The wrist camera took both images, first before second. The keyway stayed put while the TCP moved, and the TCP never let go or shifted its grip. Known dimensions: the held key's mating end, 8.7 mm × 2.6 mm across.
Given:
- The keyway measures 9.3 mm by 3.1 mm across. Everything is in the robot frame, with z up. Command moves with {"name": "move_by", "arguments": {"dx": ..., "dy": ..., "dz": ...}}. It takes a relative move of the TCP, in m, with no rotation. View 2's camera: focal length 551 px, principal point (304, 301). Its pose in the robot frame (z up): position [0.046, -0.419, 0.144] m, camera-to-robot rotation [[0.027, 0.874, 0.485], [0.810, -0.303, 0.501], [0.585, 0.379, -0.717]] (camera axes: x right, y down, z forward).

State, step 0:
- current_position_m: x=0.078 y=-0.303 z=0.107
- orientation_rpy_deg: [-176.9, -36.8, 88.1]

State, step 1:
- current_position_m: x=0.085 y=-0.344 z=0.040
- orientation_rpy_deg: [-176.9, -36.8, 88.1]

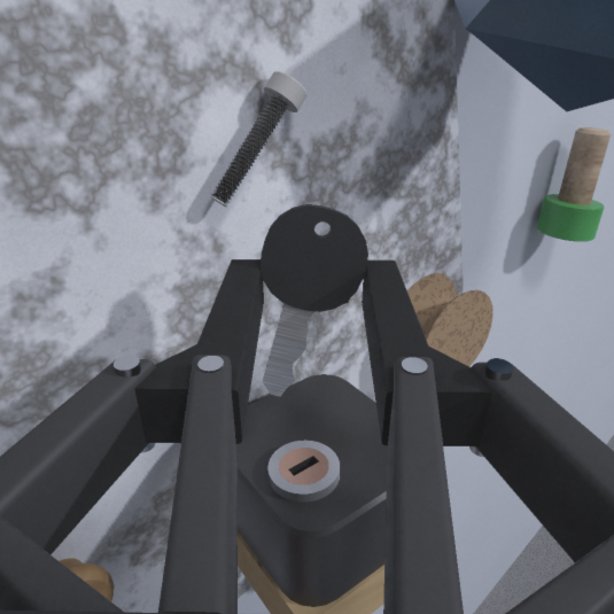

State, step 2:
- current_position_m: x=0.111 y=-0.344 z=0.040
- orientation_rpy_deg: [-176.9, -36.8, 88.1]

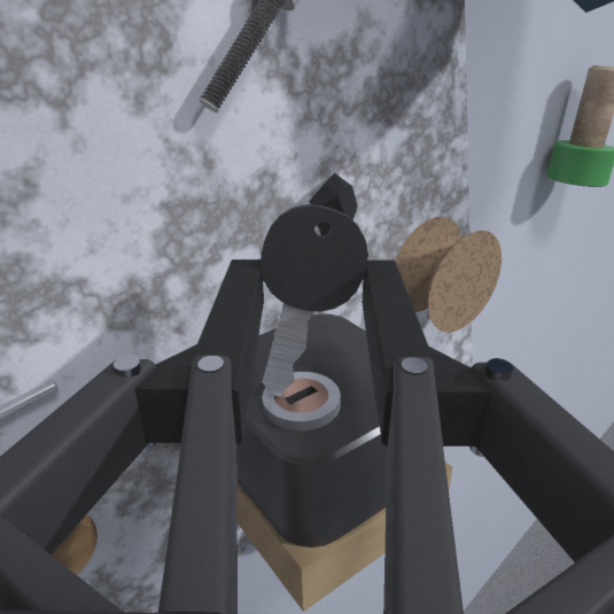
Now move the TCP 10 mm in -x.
{"name": "move_by", "arguments": {"dx": -0.010, "dy": 0.000, "dz": 0.000}}
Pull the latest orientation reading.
[-176.9, -36.8, 88.1]
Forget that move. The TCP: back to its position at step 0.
{"name": "move_by", "arguments": {"dx": -0.033, "dy": 0.041, "dz": 0.067}}
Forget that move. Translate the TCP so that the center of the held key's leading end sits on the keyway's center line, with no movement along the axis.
{"name": "move_by", "arguments": {"dx": 0.000, "dy": 0.006, "dz": 0.004}}
